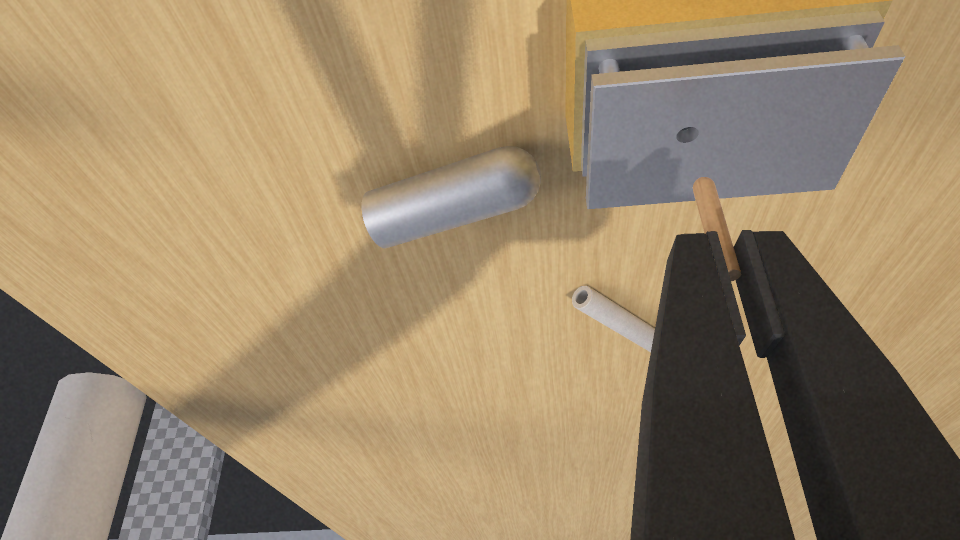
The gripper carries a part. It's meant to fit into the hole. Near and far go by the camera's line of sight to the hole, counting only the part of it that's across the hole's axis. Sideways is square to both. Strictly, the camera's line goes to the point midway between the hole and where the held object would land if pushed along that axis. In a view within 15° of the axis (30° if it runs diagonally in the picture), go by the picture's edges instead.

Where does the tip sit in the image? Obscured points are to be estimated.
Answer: (701, 179)
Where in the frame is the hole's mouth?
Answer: (687, 134)
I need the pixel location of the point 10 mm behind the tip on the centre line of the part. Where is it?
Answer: (710, 212)
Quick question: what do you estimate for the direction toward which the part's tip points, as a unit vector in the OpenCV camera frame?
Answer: [-0.02, -0.83, 0.56]
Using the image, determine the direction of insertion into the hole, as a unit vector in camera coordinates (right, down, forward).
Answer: [-0.02, -0.83, 0.56]
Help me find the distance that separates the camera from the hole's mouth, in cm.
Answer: 17.7 cm
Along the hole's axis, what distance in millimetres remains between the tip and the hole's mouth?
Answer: 16.1 mm
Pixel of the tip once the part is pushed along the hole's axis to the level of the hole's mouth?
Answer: (688, 132)
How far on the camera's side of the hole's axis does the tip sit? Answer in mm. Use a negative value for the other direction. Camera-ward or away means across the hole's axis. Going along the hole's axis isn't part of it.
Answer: 0.9
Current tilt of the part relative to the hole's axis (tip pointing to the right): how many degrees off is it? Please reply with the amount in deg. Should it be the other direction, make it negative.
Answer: 0
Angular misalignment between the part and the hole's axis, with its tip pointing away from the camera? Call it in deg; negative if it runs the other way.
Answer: 0
